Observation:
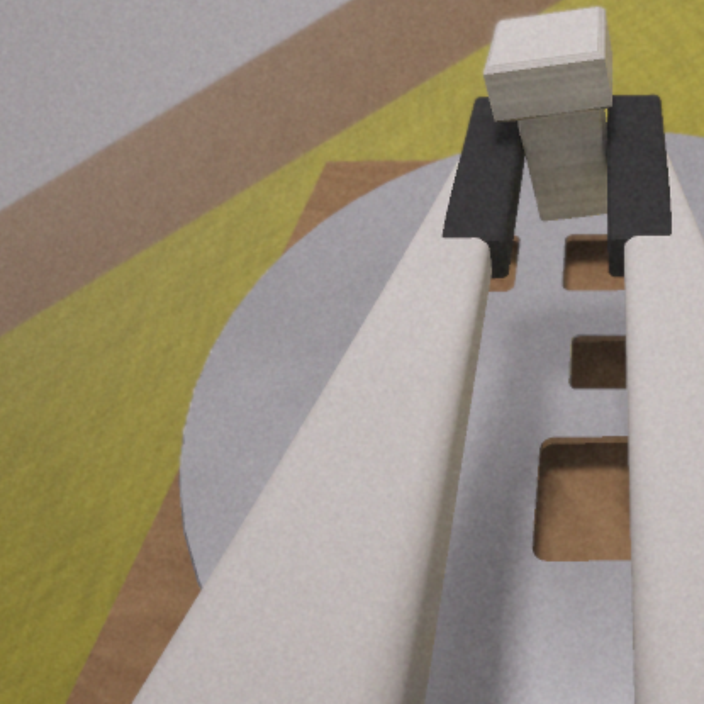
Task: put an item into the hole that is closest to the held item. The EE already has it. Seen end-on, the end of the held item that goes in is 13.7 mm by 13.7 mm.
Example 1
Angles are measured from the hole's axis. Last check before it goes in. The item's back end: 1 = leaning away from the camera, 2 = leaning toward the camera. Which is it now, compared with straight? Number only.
1
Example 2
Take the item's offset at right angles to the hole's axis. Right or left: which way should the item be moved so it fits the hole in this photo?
right
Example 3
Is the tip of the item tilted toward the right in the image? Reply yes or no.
yes
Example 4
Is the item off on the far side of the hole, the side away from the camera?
Yes
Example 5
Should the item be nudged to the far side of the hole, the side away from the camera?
No
